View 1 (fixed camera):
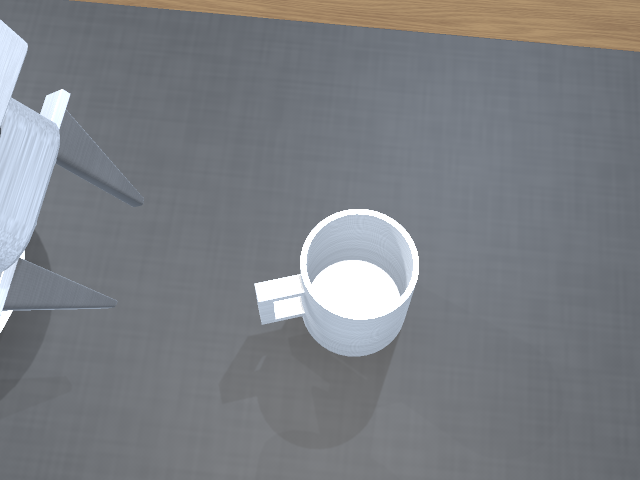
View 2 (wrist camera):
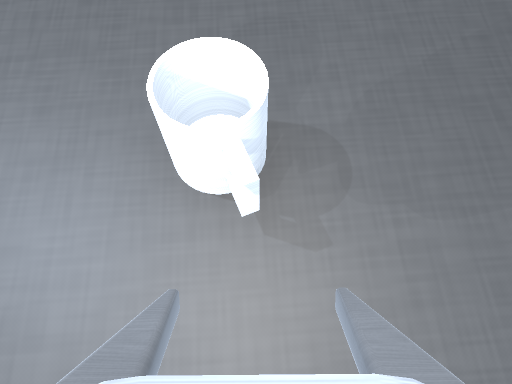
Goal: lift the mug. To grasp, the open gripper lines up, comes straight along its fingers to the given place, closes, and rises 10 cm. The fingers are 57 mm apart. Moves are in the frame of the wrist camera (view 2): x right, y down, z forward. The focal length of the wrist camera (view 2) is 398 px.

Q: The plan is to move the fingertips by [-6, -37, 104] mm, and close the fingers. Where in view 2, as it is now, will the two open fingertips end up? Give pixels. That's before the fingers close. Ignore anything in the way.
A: [202, 195] and [293, 194]

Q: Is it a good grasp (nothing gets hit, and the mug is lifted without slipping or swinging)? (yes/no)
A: yes
